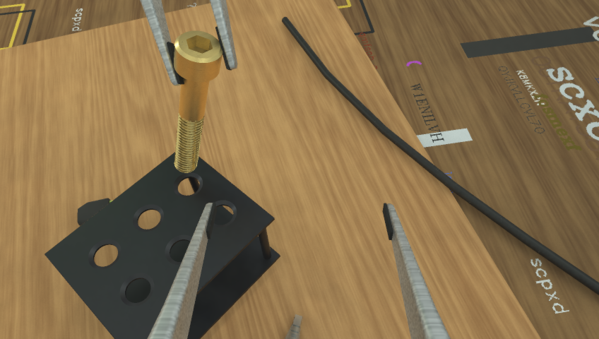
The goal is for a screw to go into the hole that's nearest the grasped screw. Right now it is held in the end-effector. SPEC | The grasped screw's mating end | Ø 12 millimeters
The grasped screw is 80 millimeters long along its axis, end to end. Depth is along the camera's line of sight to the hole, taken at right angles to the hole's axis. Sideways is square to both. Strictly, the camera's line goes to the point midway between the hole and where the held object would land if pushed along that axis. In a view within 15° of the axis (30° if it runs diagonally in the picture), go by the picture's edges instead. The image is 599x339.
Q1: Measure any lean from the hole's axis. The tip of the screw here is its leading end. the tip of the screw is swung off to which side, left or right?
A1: left
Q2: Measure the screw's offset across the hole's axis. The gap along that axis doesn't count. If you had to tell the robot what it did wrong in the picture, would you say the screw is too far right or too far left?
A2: I'd say it's too far right.
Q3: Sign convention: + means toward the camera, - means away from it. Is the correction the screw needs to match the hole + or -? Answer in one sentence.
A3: The correction is +.
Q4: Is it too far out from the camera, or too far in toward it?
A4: Too far out from the camera, 4 mm.
